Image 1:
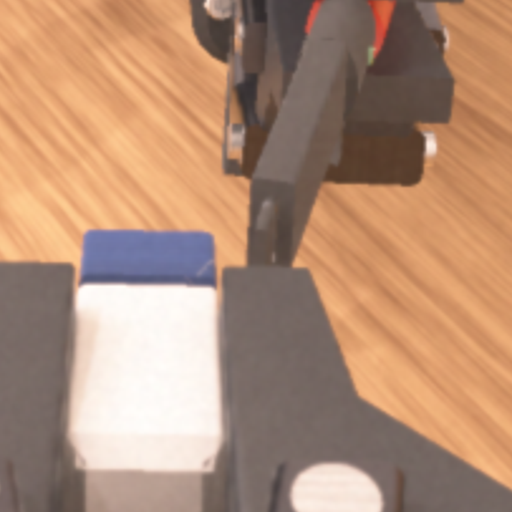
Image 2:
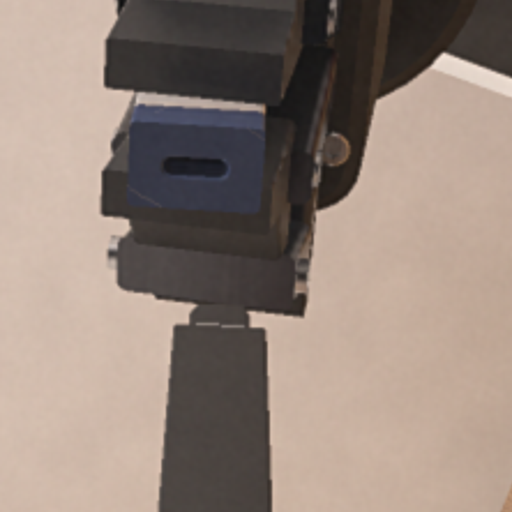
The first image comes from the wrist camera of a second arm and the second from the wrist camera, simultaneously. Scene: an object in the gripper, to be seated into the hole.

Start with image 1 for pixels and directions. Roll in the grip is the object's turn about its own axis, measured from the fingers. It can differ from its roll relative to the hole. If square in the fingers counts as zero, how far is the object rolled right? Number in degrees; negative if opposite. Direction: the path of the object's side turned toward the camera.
-1

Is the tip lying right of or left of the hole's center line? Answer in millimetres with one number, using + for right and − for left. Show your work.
Tip at (259,255), hole at (147,316)
Gap along the axis ≈ 14.6 mm
Pushed straight in, it lands at (271,360)
Its miss has a component of 121.6 px right
Scale that way ≈ 13.73 px/mm
Offset = 121.6 / 13.73 = 8.9 mm
Answer: 8.9

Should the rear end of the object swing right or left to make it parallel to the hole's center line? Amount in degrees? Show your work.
Tip at (259,255)
50 mm back along its center line: (343,36)
If it were straight, that would be at (234,20)
The difference has a component of 107.6 px right
At about 8.92 px/mm, that's 107.6 / 8.92 = 12.1 mm
Its rear end leans asin(12.1 / 50) = 14° that way, so its tip points left
Answer: left, 14 deg

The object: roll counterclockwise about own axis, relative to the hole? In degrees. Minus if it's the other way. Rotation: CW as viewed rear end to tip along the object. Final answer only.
1

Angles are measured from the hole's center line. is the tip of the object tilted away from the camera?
no

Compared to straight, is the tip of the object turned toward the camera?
Yes

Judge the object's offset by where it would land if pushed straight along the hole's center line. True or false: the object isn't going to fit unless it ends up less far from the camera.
True

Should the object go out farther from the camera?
No

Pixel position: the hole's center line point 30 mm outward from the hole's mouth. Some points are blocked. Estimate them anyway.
(151,129)

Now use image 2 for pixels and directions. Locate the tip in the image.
(220,308)

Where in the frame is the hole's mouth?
(195,168)

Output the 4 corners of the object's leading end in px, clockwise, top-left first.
(196,303), (244,305), (243,313), (195,311)

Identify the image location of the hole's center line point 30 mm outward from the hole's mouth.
(182,288)

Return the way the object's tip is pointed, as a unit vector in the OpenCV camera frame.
[0.05, -0.66, 0.75]

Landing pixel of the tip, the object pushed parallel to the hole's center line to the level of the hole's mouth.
(223,249)
